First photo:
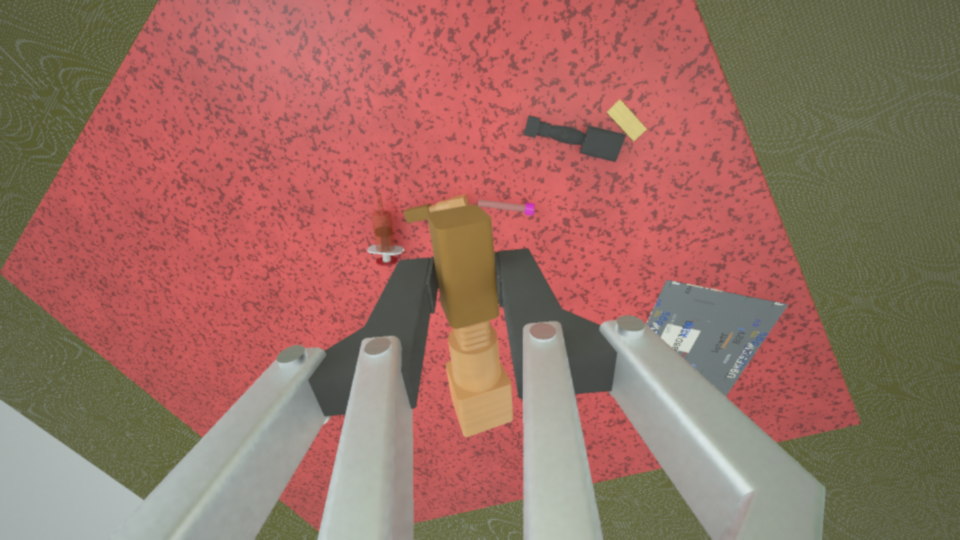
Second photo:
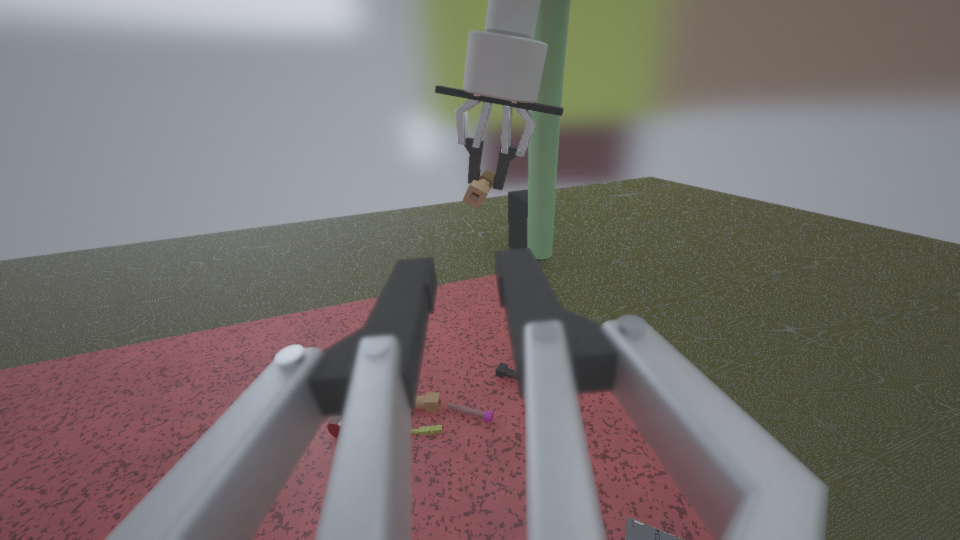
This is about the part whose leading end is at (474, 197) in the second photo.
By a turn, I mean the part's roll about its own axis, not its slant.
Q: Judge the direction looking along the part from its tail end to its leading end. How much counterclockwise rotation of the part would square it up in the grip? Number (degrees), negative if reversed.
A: -16

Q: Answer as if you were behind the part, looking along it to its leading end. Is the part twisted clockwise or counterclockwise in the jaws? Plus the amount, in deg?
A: 16° counterclockwise
